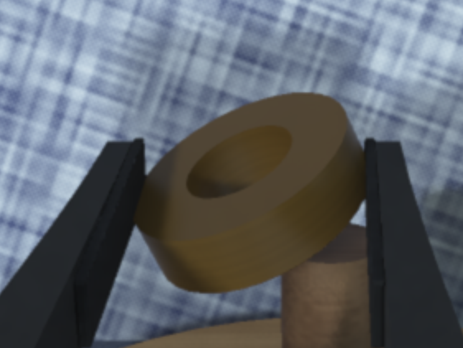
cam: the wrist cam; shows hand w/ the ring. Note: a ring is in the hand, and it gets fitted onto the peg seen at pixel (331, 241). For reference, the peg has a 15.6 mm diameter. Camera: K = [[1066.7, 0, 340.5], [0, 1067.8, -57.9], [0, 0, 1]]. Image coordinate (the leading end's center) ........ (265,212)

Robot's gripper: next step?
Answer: Tilt the ring's rear end 23° to the right and 11° away from the viewer, pivoting on its leading end. Shift the ring 9.8 mm to the right and 8.0 mm away from the viewer. Then slide it straight on.
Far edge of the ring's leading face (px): (260,155)
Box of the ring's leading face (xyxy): [160, 141, 371, 294]
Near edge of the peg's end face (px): (333,263)
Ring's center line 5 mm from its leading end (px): (251,184)
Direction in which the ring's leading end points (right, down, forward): [0.38, 0.87, 0.32]
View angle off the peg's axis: 66°
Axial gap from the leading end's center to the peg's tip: 8.1 mm
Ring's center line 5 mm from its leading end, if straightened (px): (265,178)
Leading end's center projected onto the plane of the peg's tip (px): (266,265)
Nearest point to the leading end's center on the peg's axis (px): (331,190)
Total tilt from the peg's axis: 25°
